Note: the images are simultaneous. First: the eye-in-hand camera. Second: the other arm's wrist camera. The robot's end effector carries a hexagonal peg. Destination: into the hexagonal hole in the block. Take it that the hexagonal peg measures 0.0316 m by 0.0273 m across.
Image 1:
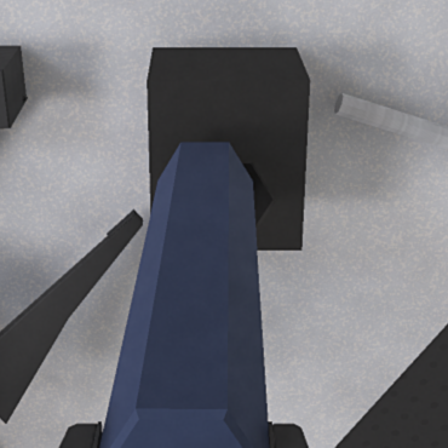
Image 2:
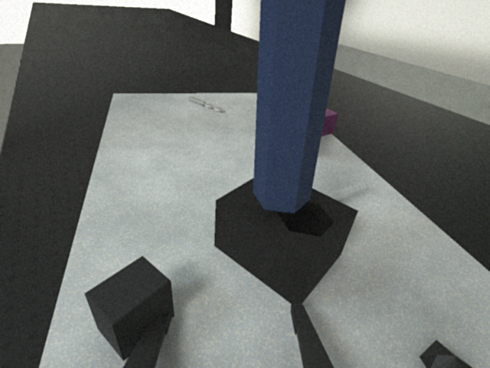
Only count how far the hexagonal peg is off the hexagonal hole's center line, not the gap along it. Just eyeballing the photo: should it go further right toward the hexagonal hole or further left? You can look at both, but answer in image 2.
It should go further right.
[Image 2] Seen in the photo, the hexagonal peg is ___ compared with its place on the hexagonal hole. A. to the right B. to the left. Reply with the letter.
B
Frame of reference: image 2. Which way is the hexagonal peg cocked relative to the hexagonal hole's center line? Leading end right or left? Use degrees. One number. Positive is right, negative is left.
4
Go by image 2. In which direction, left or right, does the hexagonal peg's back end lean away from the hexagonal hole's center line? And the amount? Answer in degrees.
4° left
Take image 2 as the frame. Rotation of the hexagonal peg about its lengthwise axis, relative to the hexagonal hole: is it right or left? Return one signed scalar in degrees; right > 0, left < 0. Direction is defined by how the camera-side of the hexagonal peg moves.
0
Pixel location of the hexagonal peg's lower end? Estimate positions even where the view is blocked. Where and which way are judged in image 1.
(205, 179)
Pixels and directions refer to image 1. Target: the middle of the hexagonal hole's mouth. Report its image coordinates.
(226, 201)
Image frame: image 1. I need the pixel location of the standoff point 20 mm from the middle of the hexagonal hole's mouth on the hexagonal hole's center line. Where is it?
(229, 230)
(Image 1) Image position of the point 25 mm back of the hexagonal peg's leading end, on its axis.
(202, 212)
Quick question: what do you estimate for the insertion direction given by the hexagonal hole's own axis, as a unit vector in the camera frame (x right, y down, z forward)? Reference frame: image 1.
[-0.03, -0.35, 0.94]
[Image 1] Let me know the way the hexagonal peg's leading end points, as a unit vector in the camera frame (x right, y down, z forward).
[0.01, -0.30, 0.95]
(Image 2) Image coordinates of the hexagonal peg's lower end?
(281, 197)
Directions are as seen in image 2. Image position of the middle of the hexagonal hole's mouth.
(305, 215)
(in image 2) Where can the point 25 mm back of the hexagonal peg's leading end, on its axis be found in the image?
(285, 157)
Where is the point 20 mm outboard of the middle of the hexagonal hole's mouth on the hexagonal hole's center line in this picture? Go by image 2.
(313, 187)
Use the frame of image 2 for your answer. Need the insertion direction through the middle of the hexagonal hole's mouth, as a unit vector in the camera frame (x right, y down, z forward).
[-0.08, 0.82, 0.57]
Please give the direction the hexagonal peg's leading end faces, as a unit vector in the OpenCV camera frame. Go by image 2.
[-0.02, 0.82, 0.57]
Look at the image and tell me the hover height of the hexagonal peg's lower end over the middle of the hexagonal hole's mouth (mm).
9.7
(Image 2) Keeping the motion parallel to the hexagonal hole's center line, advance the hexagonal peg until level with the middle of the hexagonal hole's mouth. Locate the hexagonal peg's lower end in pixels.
(278, 210)
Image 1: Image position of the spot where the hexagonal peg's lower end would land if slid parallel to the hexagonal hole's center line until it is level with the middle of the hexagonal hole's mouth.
(205, 166)
